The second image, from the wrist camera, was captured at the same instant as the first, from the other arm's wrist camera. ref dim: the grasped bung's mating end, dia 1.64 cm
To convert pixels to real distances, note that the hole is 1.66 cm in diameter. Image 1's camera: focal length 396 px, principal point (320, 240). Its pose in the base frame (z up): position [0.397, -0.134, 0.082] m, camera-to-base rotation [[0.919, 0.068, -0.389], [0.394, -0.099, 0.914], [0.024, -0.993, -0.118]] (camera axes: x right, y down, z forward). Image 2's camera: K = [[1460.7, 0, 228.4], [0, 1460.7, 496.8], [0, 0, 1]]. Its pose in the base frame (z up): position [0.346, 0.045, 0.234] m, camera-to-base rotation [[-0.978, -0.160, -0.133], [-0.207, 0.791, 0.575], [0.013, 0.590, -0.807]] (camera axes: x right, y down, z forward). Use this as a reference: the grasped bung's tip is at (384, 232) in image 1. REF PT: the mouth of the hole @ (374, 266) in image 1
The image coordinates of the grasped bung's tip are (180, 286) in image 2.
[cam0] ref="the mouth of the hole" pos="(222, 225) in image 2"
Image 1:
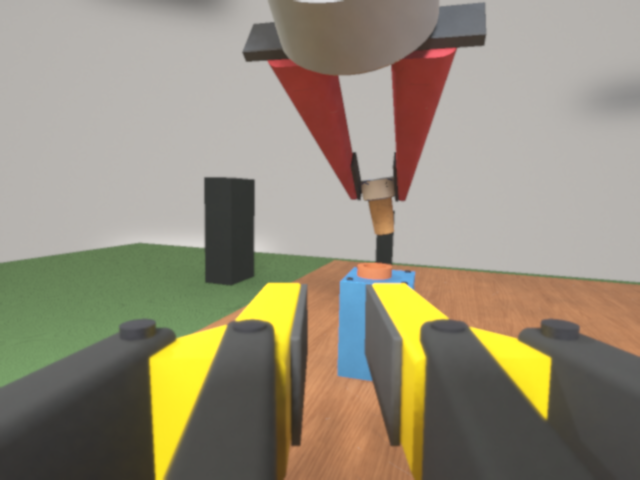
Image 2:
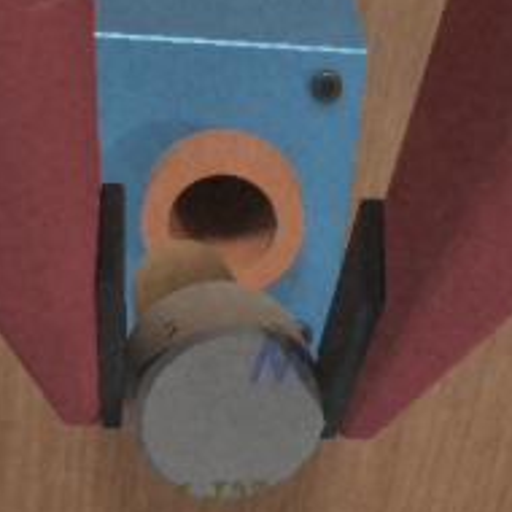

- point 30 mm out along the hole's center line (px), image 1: (376, 224)
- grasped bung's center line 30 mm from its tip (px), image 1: (378, 190)
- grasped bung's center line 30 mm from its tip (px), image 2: (219, 386)
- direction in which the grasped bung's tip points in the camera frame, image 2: [-0.19, -0.52, 0.84]
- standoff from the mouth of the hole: 24.9 mm
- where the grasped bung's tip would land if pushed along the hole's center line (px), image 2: (182, 208)
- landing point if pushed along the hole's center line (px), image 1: (382, 267)
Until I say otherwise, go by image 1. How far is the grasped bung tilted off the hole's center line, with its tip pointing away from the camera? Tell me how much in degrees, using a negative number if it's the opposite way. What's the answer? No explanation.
4
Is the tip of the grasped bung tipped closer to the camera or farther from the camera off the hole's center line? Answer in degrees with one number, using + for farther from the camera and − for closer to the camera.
4
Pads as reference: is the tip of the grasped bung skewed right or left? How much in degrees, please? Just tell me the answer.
right, 10°
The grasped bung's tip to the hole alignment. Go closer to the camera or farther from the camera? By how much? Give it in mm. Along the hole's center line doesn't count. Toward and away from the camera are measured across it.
farther, 3.1 mm
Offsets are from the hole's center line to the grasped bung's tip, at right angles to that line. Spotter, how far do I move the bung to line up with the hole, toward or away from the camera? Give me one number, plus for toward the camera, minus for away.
-3.1 mm
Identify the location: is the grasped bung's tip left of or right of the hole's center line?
right
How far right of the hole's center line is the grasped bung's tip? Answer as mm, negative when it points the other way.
5.9
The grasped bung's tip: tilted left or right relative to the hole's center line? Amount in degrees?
right, 10°
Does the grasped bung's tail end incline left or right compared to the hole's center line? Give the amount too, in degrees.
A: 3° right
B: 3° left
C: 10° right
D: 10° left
D
